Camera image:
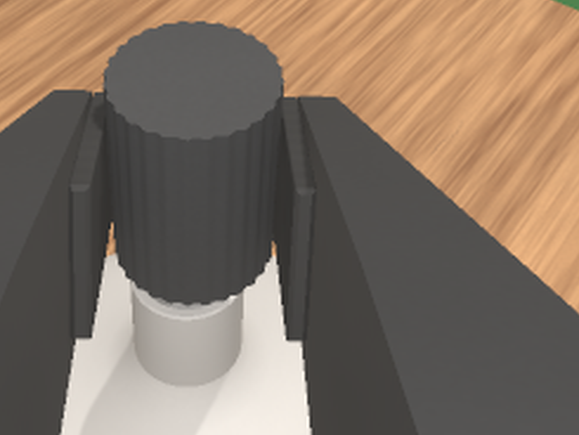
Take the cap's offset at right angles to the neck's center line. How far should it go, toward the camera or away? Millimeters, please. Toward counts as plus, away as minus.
-4.3 mm

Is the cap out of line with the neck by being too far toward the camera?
Yes

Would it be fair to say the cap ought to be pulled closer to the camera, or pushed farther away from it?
pushed

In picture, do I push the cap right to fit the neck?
No
